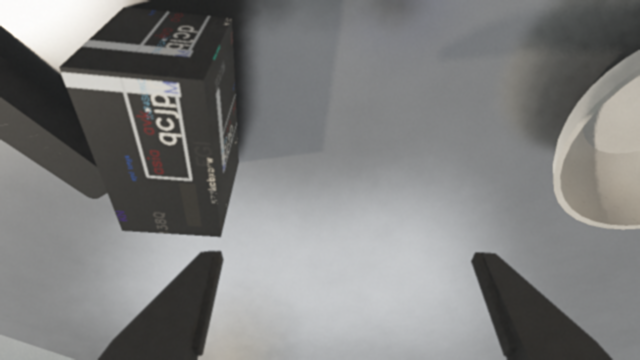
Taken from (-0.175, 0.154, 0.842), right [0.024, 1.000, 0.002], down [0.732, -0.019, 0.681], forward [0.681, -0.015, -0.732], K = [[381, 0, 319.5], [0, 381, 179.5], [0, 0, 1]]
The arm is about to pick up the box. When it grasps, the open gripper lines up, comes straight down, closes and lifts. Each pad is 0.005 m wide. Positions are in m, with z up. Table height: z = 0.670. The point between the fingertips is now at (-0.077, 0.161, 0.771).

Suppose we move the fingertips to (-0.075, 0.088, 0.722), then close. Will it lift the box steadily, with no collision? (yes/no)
yes

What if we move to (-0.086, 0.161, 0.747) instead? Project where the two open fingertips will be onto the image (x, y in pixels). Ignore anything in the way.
(231, 180) and (459, 181)

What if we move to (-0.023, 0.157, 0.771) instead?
(240, 333) and (431, 333)

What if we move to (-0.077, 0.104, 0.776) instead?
(34, 271) and (291, 273)

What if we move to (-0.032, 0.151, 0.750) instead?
(229, 276) and (408, 277)
